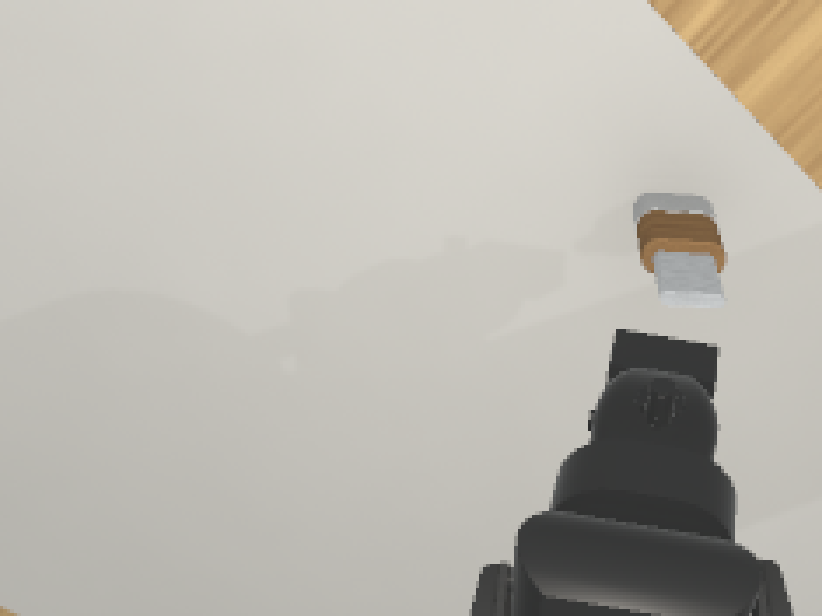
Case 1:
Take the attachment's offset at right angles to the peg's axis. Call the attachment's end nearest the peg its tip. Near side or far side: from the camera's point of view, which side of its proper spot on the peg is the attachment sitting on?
Near side

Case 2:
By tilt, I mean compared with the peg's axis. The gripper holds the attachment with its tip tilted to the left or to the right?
The tip is tilted to the right.

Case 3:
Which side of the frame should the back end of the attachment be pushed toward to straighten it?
Right

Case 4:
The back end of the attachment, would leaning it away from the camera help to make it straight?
No

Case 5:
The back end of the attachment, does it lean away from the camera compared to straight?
Yes

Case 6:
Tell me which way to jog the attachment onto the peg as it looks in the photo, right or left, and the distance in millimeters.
Right, 8 millimeters

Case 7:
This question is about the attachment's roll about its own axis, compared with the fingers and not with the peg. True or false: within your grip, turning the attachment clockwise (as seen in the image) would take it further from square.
True
